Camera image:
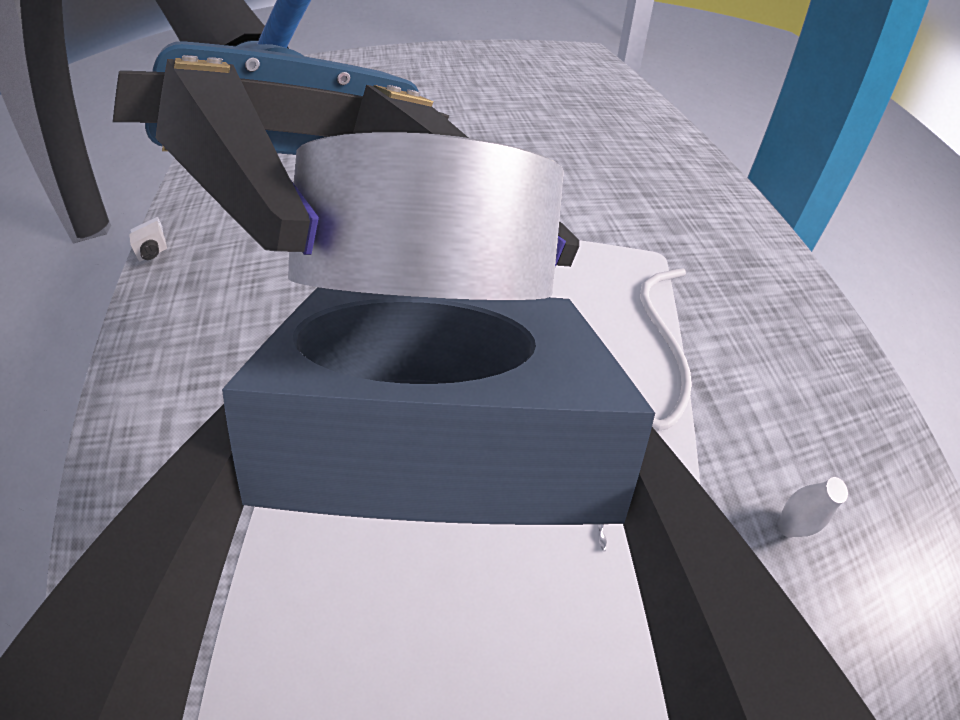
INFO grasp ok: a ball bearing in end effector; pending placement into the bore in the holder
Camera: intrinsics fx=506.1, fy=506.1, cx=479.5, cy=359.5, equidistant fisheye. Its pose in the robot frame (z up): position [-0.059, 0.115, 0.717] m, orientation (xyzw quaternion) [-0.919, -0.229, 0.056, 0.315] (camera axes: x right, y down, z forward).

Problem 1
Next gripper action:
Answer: Swing the ball bearing's tail end 9.4° towards the camera, pivoting on its leading end. Shift the ball bearing 1 mm left and 9 mm away from the camera. Then guide it straight in.

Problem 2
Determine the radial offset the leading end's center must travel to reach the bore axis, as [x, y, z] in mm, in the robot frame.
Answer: [-4.8, 6.3, -4.5]

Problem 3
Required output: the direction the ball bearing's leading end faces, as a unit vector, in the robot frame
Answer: [0.24, -0.59, -0.77]

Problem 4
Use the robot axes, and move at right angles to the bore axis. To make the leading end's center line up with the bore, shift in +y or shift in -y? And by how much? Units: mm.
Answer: +y, 6 mm

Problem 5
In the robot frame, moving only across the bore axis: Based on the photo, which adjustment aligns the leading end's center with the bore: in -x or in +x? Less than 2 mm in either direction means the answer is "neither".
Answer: -x

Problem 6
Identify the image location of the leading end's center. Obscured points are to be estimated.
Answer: (420, 282)

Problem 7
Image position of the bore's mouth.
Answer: (414, 331)

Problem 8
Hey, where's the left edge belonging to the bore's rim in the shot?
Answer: (299, 327)

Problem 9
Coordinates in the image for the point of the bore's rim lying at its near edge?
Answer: (412, 381)

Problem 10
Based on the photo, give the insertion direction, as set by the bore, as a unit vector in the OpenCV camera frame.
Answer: [-0.08, 0.92, 0.38]

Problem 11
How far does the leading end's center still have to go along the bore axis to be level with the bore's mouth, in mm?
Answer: 12 mm

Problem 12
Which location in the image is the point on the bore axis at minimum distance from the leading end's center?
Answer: (417, 270)

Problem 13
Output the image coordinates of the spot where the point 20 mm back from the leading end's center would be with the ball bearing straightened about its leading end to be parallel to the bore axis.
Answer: (427, 168)

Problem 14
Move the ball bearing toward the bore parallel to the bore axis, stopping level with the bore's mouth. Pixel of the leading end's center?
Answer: (417, 348)
